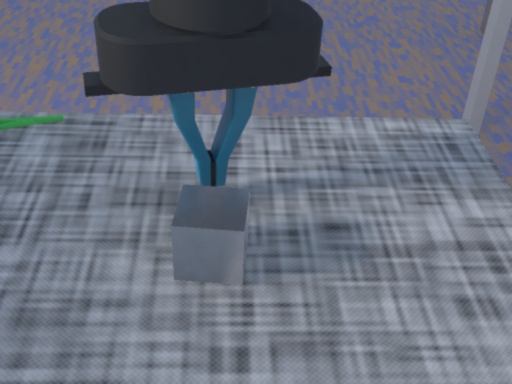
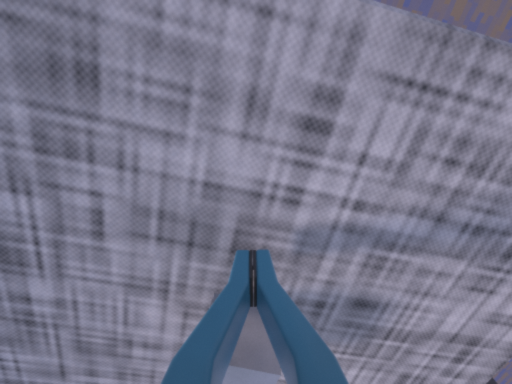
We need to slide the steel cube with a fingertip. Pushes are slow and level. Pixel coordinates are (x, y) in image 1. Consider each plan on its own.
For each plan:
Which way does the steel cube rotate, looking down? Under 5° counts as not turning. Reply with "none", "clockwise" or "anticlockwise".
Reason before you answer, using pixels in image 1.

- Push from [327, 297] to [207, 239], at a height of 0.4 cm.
Center of mass: [212, 233]
Looking along the push, its line passes 0.8 cm right of the center of mass.
Pushing on the right turns it counterclockwise.
Answer: anticlockwise

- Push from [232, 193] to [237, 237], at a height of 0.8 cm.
Center of mass: [212, 233]
Looking along the push, its line passes 1.3 cm left of the center of mass.
Pushing on the left turns it clockwise.
Answer: clockwise
